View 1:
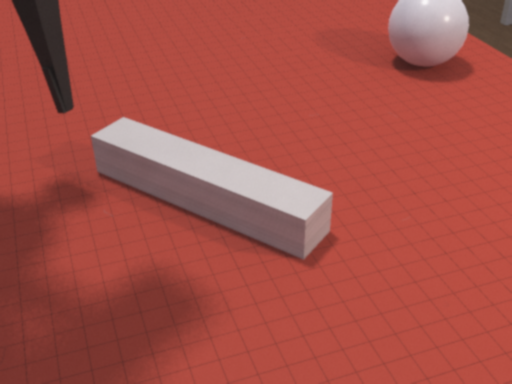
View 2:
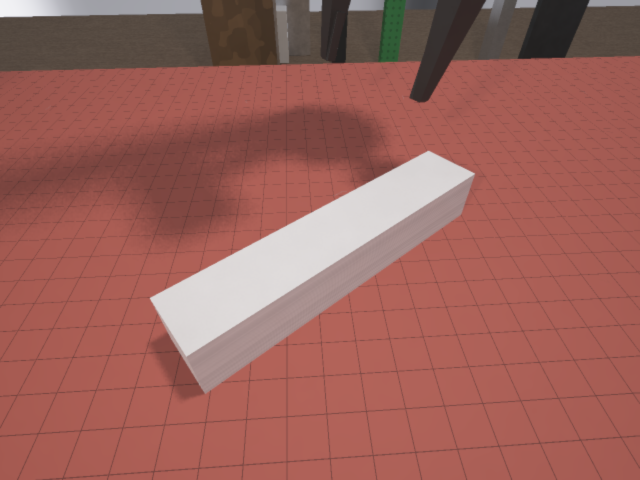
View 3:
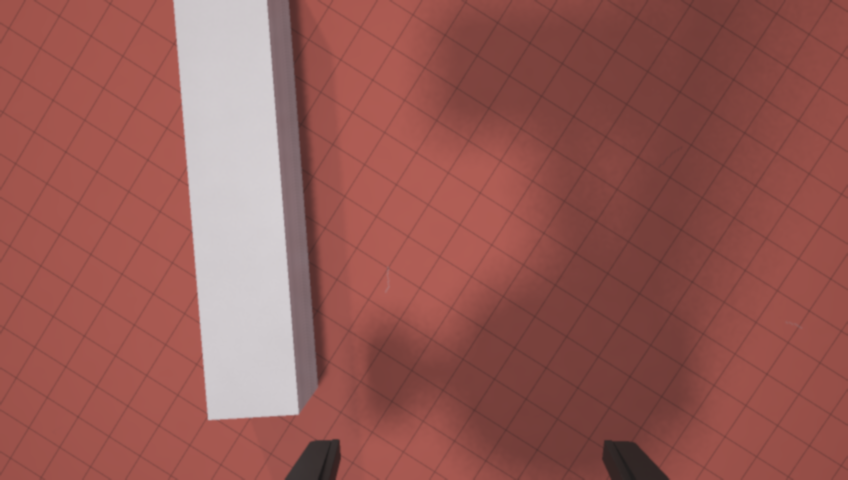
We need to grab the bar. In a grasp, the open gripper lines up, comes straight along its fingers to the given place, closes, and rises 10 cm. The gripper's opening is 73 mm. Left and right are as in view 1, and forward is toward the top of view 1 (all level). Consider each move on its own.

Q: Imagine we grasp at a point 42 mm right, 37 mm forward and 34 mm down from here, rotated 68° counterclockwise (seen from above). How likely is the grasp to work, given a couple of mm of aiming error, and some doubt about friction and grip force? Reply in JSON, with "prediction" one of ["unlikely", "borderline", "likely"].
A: {"prediction": "unlikely"}

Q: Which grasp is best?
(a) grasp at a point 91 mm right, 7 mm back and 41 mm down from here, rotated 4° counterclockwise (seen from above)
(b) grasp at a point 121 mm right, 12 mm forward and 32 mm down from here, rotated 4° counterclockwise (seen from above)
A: (b)

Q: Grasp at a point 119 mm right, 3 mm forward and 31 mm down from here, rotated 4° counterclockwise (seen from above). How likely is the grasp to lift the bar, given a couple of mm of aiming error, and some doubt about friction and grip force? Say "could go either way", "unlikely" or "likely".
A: likely

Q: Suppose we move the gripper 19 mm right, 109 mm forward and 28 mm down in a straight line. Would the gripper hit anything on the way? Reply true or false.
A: false

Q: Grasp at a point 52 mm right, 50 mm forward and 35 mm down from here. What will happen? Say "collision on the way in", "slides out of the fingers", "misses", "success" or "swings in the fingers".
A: success

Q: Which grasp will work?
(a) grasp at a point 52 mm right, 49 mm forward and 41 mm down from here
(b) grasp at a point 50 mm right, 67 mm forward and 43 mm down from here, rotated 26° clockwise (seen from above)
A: (a)

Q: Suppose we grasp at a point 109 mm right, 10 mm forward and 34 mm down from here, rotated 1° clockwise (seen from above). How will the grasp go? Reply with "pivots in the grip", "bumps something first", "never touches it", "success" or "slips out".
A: success

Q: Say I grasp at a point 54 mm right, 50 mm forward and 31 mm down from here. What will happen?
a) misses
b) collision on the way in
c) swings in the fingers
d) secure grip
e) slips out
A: d

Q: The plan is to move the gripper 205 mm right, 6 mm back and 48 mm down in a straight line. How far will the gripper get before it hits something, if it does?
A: About 175 mm

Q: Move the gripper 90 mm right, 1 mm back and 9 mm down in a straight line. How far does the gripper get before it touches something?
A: All the way

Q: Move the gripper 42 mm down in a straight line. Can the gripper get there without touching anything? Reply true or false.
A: true
